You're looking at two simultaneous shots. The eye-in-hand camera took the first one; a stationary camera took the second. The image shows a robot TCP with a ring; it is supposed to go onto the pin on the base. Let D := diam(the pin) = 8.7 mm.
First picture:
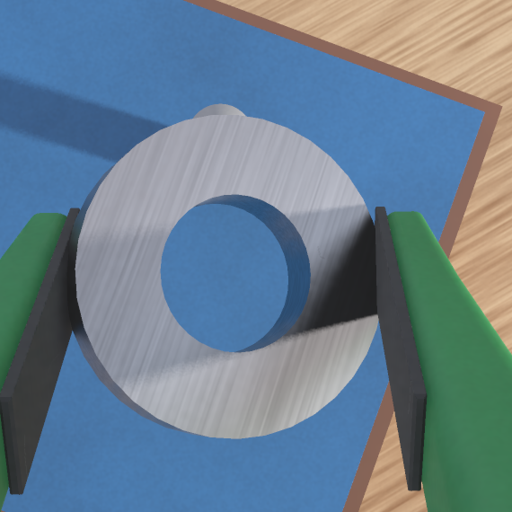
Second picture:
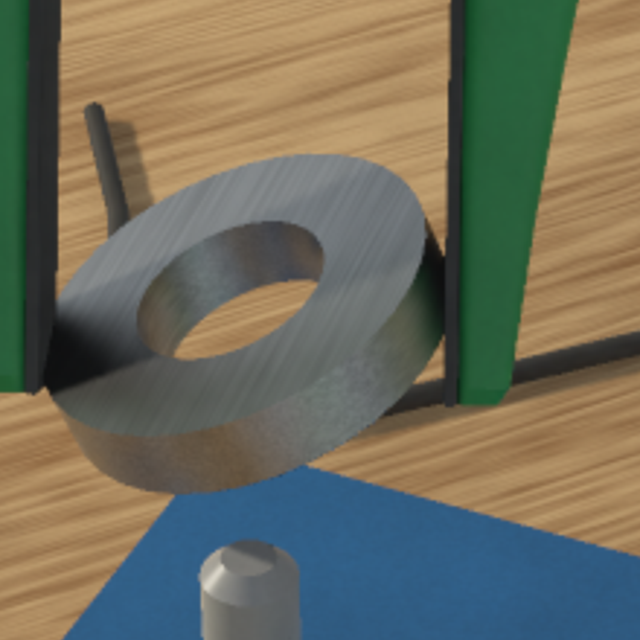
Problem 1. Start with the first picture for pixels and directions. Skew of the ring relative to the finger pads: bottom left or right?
Left
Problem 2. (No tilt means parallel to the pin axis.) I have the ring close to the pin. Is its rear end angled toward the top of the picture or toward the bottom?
Top
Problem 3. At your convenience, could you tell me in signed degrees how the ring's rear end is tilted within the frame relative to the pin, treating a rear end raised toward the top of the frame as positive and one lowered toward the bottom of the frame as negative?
+4°
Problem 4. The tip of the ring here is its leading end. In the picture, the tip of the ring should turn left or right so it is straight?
right
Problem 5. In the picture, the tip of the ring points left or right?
left
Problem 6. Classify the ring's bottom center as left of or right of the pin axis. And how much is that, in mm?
0 mm
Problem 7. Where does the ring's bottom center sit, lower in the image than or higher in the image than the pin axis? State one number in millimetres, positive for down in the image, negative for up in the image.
19
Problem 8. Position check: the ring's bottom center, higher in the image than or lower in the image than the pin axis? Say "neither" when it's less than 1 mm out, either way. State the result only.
Lower
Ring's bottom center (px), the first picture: (218, 278)
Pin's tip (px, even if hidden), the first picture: (219, 134)
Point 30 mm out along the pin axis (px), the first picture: (206, 93)
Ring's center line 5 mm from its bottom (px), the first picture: (231, 274)
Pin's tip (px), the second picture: (248, 557)
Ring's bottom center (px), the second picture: (260, 348)
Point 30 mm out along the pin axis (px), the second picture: (237, 274)
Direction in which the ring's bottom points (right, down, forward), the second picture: [0.39, 0.76, 0.52]
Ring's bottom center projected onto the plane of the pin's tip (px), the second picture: (263, 425)
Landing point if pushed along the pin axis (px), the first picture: (221, 278)
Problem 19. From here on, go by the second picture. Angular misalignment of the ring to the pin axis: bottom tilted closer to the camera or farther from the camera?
Farther
